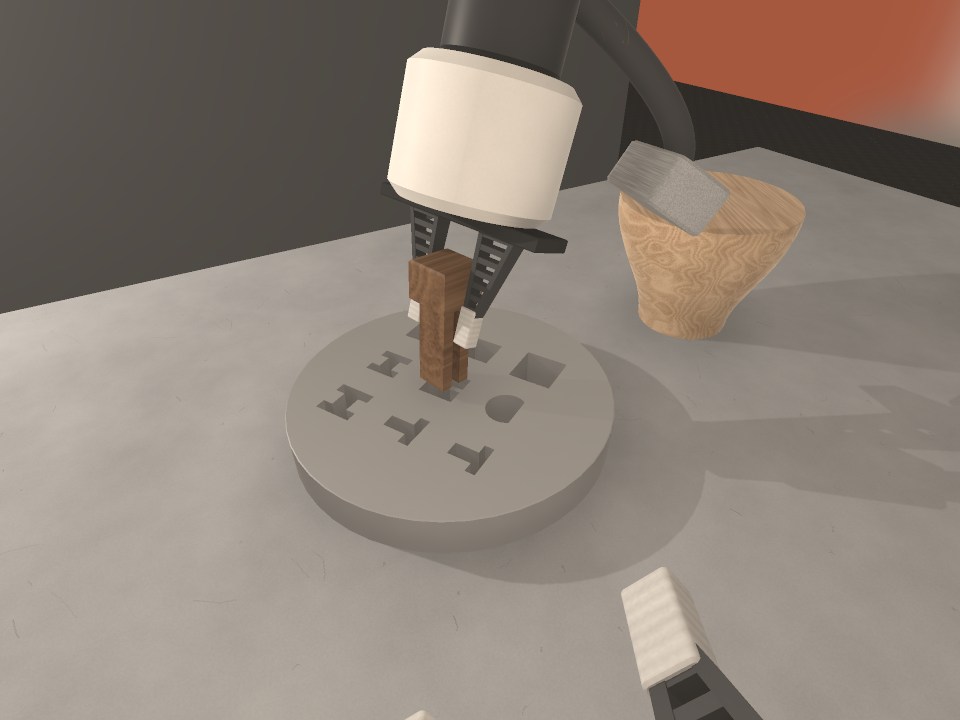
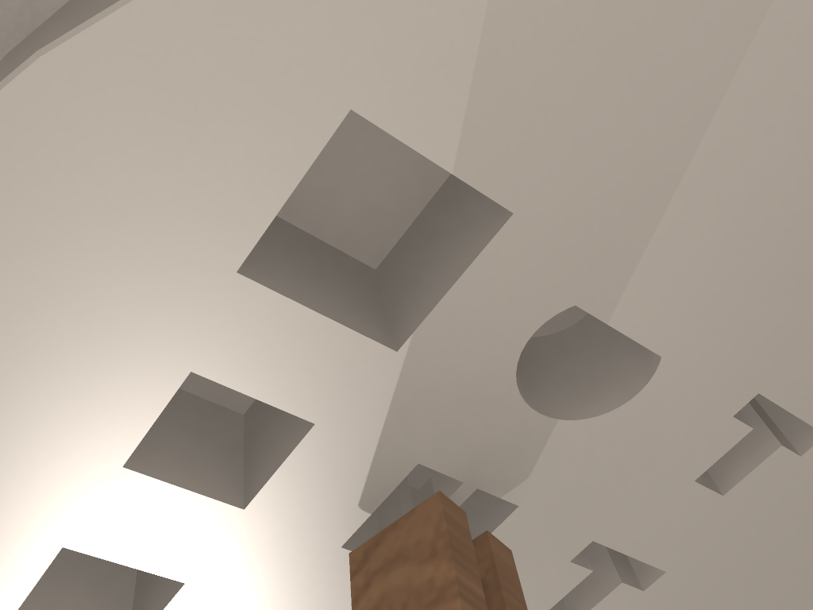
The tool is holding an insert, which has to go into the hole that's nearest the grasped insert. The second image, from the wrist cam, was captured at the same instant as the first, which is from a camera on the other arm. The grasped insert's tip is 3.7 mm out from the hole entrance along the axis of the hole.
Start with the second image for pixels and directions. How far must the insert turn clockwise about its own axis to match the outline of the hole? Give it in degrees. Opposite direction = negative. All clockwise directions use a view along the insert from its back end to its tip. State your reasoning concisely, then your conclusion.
Across its tip, its midline runs from (390, 576) to (473, 520)
Matched to the hole, that would run from (399, 581) to (464, 514)
So it's rolled about 13° clockwise
Answer: -13
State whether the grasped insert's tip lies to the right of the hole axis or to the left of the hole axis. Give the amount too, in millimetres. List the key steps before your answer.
Tip at (430, 549), hole at (430, 526)
Gap along the axis ≈ 3.7 mm
Pushed straight in, it lands at (426, 529)
Its miss has a component of 4.9 px to the left
Scale that way ≈ 6.49 px/mm
Offset = 4.9 / 6.49 = 0.8 mm
Answer: left, 0.8 mm
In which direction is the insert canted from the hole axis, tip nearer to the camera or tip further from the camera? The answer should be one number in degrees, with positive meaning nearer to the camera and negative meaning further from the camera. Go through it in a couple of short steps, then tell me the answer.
Tip at (430, 549)
10 mm back along its center line: (439, 603)
If it were straight, that would be at (444, 606)
The difference has a component of 3.3 px nearer to the camera
At about 4.3 px/mm, that's 3.3 / 4.3 = 0.8 mm
Its back end leans asin(0.8 / 10) = 5° that way, so its tip points further from the camera
Answer: -5
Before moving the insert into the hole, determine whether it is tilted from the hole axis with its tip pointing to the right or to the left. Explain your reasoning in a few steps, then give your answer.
Tip at (430, 549)
10 mm back along its center line: (439, 603)
If it were straight, that would be at (444, 606)
The difference has a component of 4.1 px to the left
At about 7.13 px/mm, that's 4.1 / 7.13 = 0.6 mm
Its back end leans asin(0.6 / 10) = 3° that way, so its tip points to the right
Answer: right
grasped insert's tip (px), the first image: (443, 378)
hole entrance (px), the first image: (445, 385)
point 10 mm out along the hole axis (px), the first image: (444, 370)
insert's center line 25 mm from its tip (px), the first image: (444, 337)
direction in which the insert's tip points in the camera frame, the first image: [-0.05, 0.84, 0.54]
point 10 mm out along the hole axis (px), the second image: (443, 580)
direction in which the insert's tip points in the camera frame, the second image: [-0.09, -0.50, 0.86]
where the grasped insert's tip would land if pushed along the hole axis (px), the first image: (443, 384)
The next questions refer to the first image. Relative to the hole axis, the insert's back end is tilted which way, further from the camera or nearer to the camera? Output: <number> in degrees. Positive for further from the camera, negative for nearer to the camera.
4
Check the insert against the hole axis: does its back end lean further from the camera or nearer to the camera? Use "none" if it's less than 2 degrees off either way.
further
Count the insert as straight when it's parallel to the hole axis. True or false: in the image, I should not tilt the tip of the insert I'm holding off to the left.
True
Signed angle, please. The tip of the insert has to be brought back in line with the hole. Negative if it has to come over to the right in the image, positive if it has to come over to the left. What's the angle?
-4°
